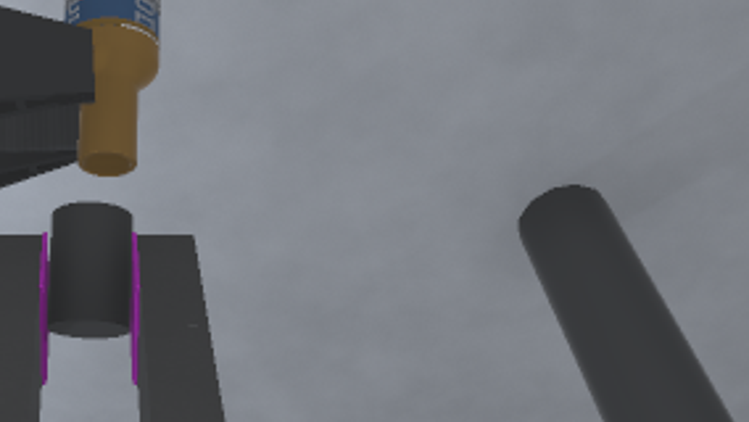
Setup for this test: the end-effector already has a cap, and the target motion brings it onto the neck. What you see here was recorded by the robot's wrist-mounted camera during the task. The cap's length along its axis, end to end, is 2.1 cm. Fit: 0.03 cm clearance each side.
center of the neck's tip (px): [107, 164]
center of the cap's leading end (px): [92, 214]
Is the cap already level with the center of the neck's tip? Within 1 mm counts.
no
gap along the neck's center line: 9.7 mm
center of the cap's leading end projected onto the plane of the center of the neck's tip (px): [94, 165]
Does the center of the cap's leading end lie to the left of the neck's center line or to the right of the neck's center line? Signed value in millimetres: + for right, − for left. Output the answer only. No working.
-2.2
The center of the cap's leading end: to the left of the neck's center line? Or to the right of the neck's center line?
left
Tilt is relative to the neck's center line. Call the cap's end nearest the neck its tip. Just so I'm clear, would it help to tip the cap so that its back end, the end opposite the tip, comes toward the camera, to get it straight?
Yes
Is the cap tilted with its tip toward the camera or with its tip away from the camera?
It's tilted 5° with its tip toward the camera.
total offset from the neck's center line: 2.3 mm
